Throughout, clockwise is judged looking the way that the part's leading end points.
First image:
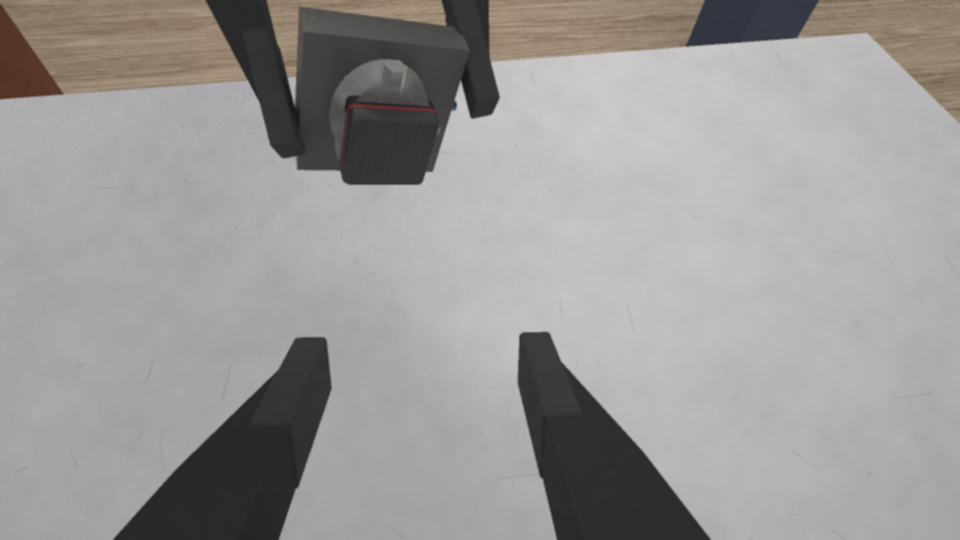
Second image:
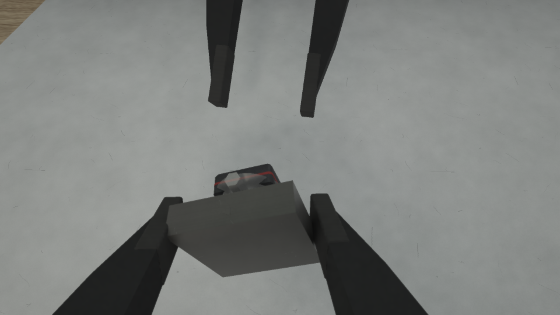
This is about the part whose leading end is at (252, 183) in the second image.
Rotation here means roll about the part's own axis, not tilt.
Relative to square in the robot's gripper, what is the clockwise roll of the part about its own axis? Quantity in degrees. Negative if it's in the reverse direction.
-18
